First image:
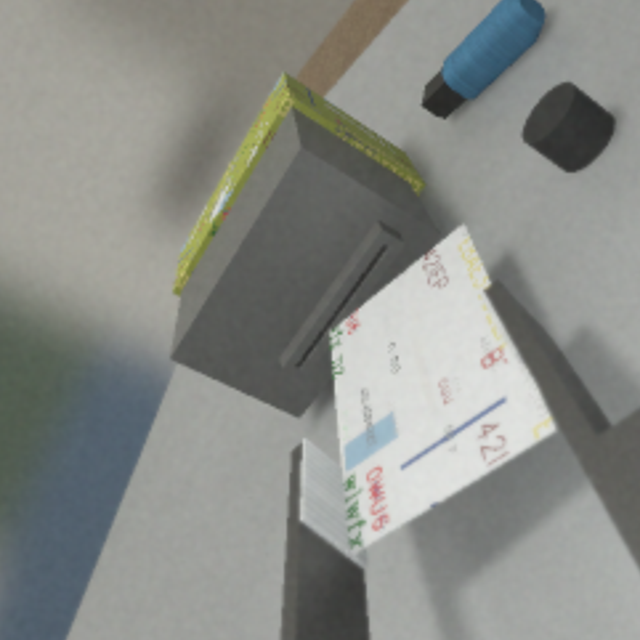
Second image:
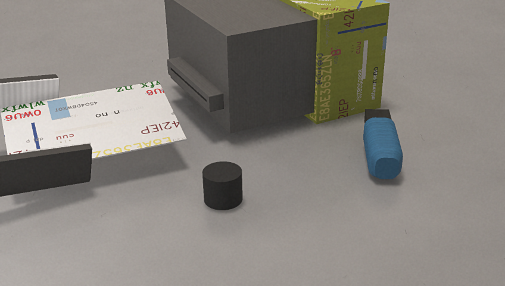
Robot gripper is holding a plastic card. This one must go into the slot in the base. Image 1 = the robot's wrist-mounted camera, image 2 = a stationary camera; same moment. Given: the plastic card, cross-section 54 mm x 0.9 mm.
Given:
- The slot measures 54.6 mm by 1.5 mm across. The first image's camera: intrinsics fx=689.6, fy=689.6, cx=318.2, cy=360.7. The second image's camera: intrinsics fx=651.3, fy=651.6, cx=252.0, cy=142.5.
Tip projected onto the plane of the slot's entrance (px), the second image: (203, 101)
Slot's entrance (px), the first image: (340, 310)
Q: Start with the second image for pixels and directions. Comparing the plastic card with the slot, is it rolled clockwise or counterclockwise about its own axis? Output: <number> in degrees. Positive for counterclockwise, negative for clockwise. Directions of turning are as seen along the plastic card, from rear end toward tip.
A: -12
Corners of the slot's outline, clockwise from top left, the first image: (383, 247), (387, 249), (301, 367), (297, 365)
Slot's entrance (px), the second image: (187, 84)
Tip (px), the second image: (172, 108)
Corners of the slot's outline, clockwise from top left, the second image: (170, 67), (205, 99), (205, 102), (170, 70)
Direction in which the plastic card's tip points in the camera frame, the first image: [-0.04, -0.62, 0.79]
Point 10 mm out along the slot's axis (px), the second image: (170, 87)
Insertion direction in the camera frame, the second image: [0.89, -0.23, 0.40]
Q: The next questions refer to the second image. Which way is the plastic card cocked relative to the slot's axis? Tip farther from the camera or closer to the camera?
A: Closer
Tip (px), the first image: (394, 281)
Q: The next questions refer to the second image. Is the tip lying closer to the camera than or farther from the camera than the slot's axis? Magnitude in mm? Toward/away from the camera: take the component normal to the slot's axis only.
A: 21 mm closer
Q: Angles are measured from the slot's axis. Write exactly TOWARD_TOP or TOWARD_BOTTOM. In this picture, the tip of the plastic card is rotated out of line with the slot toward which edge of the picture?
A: TOWARD_BOTTOM
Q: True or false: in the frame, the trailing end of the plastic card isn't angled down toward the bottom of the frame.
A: True
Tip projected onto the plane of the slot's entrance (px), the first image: (383, 256)
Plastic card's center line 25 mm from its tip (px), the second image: (126, 117)
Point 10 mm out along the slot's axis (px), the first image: (343, 324)
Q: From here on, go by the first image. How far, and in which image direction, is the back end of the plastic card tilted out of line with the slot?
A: 4° to the left
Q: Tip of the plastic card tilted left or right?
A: Right
